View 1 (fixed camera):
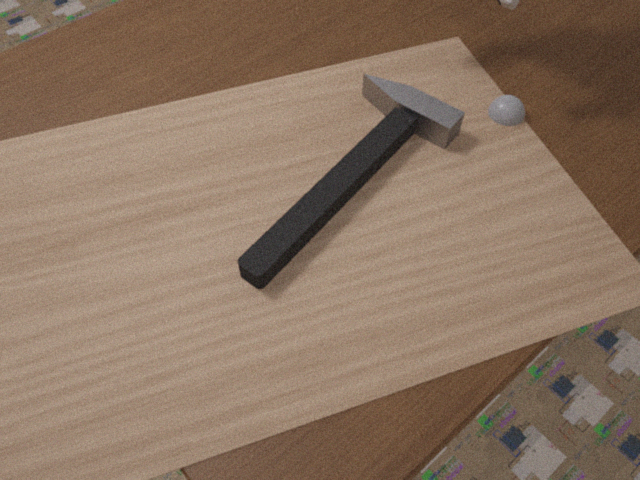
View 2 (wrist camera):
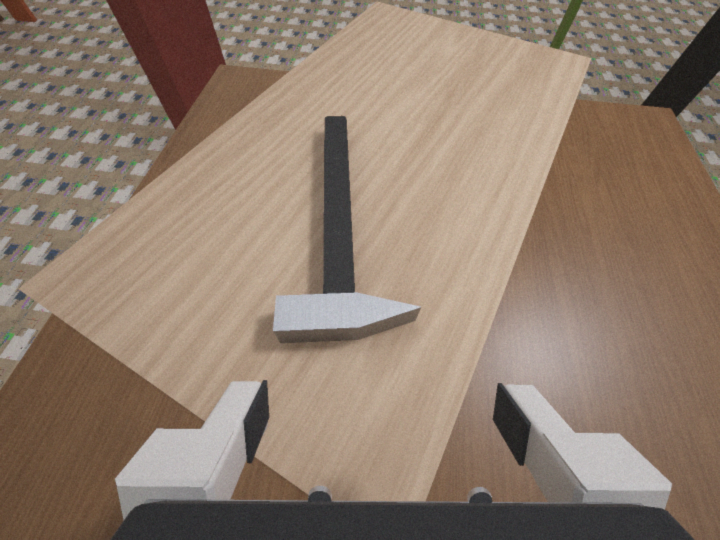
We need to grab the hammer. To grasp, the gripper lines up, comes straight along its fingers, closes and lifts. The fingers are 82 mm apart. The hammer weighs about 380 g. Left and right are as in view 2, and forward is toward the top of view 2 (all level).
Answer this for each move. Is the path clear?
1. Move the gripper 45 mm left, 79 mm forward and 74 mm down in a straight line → No
